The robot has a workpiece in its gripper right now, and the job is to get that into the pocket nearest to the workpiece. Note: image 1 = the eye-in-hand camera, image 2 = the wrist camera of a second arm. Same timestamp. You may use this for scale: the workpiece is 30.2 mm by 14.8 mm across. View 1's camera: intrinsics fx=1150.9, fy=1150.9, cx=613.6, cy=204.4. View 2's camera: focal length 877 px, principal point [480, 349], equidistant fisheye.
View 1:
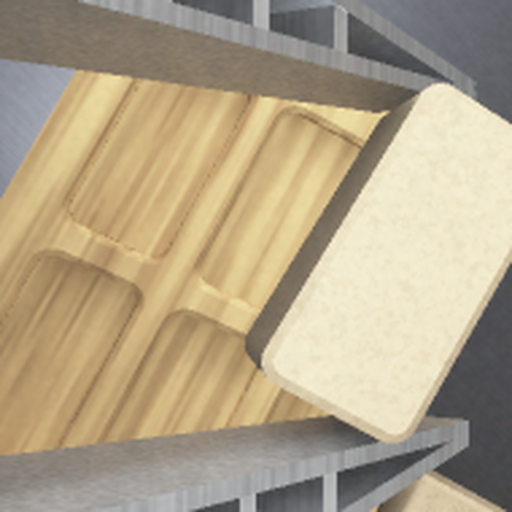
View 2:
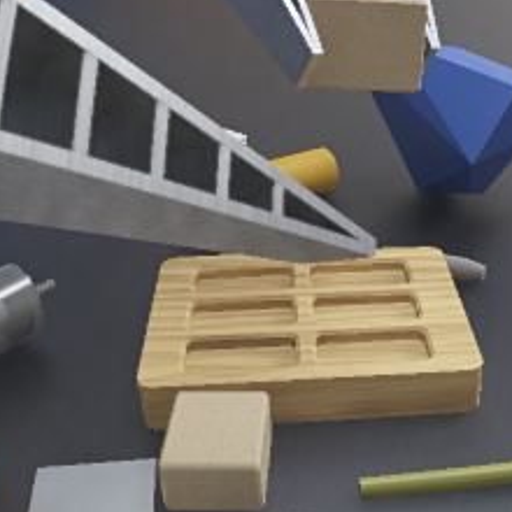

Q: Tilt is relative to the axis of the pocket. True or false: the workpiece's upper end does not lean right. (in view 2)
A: false

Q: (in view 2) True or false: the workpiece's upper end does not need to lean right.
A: true

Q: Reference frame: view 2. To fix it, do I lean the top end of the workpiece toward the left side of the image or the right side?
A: Left side

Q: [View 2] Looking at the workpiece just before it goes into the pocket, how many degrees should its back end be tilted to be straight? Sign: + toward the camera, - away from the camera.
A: +3°

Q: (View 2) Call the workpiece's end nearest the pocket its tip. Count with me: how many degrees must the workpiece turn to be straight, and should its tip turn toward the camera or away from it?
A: 3 degrees, away from the camera.

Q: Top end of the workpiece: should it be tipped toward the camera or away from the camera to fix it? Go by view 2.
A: toward

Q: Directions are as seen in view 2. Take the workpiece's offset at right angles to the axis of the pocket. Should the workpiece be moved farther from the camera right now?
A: Yes

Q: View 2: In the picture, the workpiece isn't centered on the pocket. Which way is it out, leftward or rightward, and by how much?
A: Leftward, 2.2 mm

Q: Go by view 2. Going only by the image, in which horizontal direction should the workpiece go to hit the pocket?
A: Rightward
